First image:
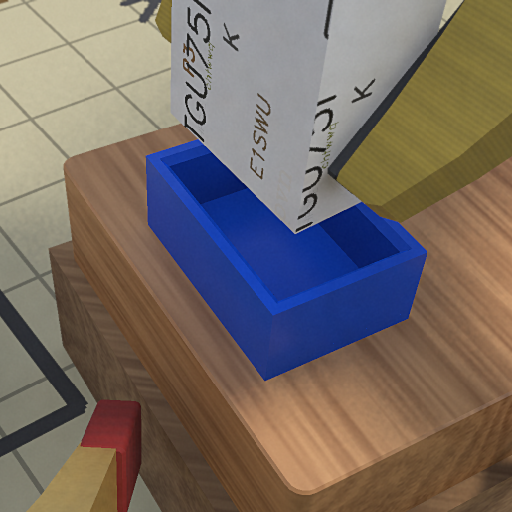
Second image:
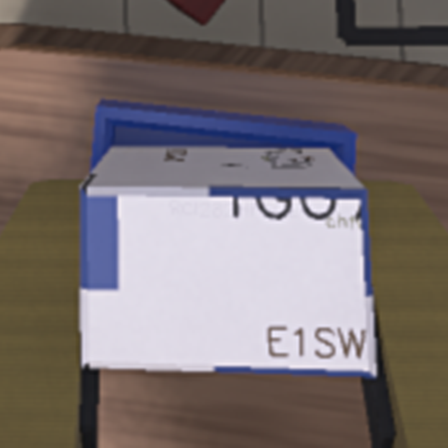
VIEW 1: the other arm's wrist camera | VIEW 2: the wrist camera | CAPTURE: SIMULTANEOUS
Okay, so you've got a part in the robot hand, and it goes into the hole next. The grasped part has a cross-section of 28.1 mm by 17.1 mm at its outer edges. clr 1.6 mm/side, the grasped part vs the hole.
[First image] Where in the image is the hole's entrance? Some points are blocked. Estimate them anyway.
[281, 202]
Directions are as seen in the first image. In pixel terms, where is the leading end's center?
[279, 152]
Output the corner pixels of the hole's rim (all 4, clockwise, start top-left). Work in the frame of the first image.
[169, 160], [282, 124], [401, 246], [279, 295]
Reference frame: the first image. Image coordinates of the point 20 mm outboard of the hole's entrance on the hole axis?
[295, 82]
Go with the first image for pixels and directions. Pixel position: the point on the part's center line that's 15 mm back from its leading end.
[292, 56]
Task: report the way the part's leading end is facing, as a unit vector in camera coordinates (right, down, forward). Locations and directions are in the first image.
[-0.07, 0.61, 0.79]
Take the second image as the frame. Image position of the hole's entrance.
[218, 212]
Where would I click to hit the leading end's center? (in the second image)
[220, 214]
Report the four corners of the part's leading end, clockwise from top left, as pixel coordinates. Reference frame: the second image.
[118, 152], [321, 154], [327, 279], [120, 274]
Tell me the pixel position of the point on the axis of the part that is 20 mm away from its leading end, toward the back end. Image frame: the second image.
[222, 244]
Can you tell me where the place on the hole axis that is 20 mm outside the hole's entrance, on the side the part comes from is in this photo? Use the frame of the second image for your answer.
[225, 241]
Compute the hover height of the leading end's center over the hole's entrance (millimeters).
9.5 mm
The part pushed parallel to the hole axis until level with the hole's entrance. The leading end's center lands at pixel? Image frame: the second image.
[217, 202]
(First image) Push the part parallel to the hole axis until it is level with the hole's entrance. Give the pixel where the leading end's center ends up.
[273, 205]
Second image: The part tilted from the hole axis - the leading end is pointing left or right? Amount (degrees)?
Right, 2 deg
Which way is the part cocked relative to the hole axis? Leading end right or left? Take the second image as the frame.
Right
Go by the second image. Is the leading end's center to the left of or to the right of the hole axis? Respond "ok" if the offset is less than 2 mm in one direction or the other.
ok
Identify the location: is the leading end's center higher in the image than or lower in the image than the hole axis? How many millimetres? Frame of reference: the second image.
Higher, 1.4 mm
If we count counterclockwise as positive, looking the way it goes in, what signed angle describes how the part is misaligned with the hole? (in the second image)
6°
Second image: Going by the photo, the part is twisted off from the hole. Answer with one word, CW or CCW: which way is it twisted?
CCW
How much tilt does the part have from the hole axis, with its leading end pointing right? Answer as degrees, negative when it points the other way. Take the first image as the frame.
-1
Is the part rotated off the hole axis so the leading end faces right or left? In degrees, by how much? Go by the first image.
Left, 1 deg
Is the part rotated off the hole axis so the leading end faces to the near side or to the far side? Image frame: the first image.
Far side
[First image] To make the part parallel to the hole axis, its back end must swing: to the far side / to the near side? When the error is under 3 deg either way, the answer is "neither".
neither
